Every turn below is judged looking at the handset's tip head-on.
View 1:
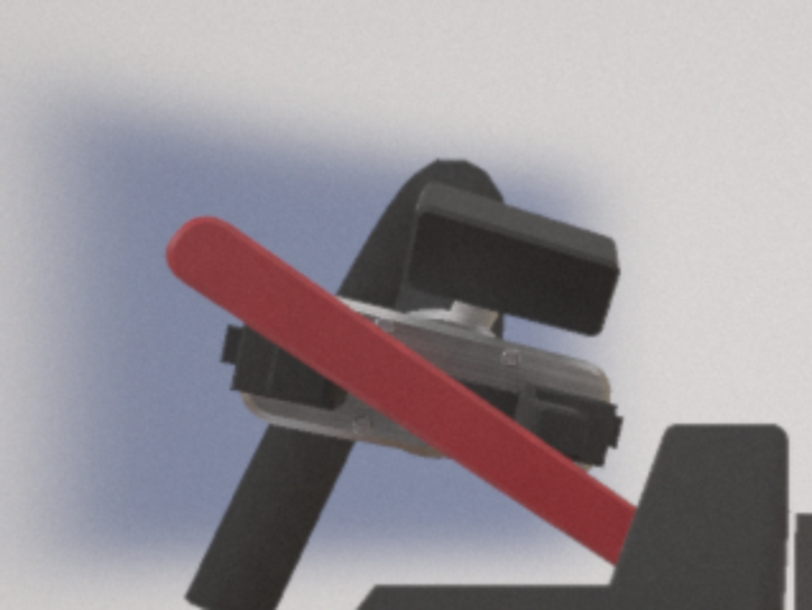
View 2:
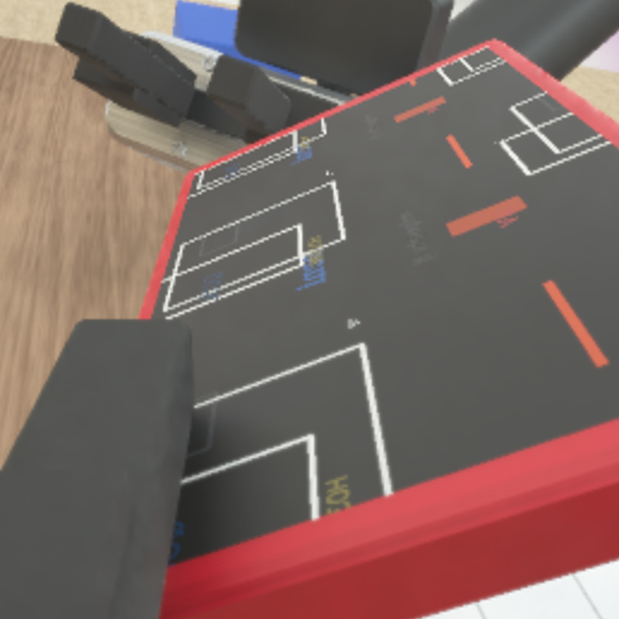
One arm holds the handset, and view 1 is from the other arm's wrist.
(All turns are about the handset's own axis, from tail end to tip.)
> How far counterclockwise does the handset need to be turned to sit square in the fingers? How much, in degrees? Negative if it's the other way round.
23

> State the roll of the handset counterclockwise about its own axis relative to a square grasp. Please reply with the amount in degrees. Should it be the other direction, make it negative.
-23
